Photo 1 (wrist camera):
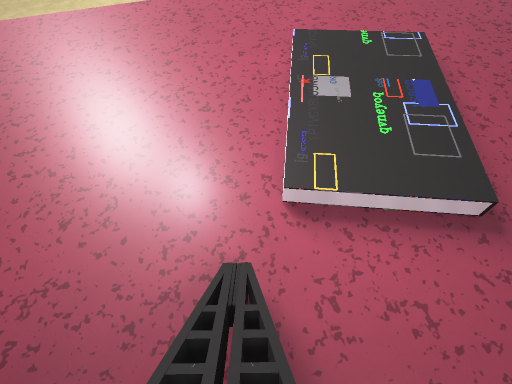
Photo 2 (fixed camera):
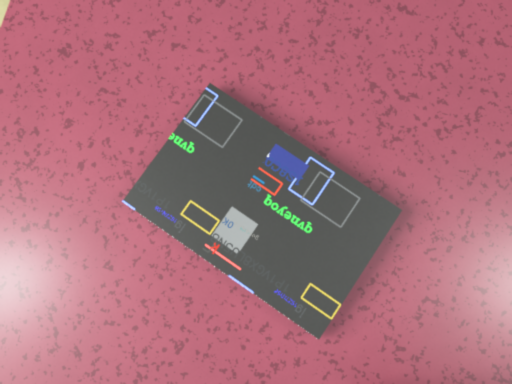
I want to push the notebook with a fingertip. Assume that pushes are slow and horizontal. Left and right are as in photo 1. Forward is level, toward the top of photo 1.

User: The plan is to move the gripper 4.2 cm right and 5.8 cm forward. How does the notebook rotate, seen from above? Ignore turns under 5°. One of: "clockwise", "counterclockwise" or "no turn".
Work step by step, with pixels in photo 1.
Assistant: The push goes from (237, 272) to (323, 162).
In photo 1, it goes mostly up.
The center of mass is at (366, 101).
The push's line passes through the center of mass.
Pushing up, through the center of mass, slides it with almost no turn.
Answer: no turn
